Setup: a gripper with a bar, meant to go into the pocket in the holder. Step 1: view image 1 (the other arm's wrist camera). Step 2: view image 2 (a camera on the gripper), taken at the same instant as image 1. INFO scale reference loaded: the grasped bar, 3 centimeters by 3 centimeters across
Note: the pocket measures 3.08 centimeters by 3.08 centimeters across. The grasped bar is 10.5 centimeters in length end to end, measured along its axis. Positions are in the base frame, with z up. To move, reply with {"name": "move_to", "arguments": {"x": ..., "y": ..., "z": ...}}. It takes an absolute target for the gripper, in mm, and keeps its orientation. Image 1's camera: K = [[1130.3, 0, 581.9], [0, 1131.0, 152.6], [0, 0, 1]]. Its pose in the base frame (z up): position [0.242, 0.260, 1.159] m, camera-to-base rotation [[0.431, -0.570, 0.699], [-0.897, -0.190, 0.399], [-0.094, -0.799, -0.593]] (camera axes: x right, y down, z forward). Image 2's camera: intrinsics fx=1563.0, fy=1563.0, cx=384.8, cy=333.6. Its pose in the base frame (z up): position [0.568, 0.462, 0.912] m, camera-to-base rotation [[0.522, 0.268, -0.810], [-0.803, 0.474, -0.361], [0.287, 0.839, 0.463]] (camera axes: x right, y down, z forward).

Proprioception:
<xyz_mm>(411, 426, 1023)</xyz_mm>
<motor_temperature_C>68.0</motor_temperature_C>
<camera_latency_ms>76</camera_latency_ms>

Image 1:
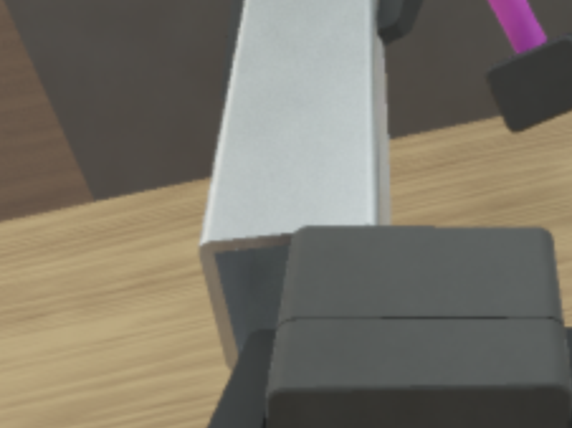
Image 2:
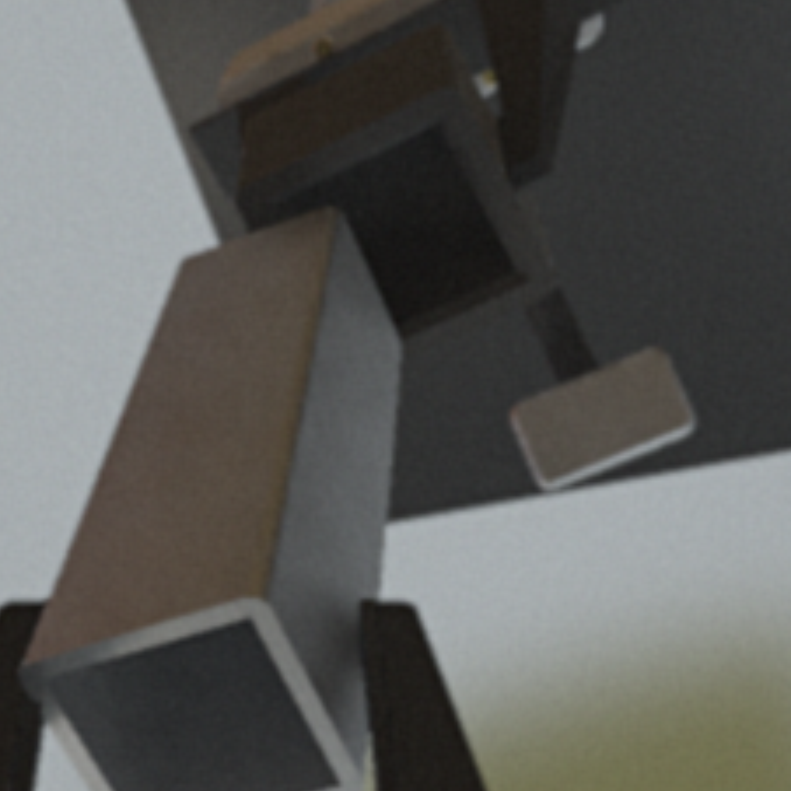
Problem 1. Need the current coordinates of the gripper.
(411, 426, 1023)
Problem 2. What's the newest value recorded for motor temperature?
68.0 C
